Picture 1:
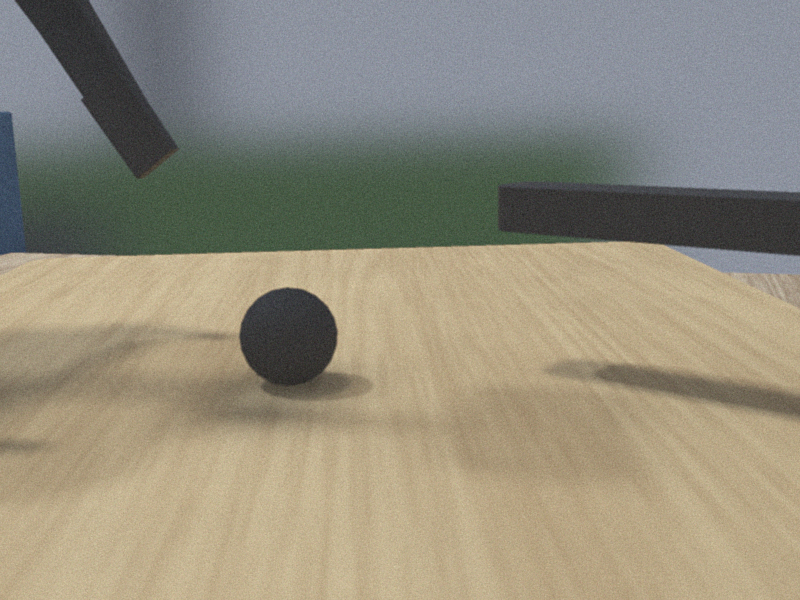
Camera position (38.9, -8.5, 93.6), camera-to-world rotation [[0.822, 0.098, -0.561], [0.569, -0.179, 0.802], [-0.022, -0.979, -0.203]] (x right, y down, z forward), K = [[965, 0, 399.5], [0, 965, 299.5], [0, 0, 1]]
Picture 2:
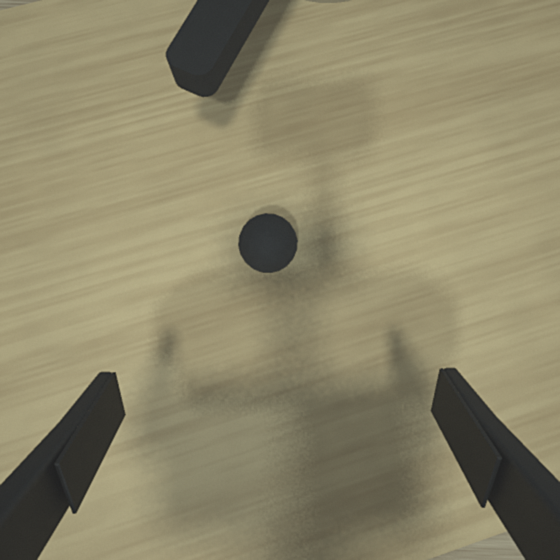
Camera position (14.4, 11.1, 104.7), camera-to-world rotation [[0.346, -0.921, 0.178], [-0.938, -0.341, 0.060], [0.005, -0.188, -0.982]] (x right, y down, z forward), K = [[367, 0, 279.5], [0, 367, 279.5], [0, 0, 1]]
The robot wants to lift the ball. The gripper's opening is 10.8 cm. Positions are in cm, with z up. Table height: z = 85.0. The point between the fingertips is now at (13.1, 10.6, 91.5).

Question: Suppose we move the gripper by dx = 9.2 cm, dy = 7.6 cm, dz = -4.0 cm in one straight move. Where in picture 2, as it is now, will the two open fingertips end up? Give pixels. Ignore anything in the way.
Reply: (94, 154) and (306, 153)

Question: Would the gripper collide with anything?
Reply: No
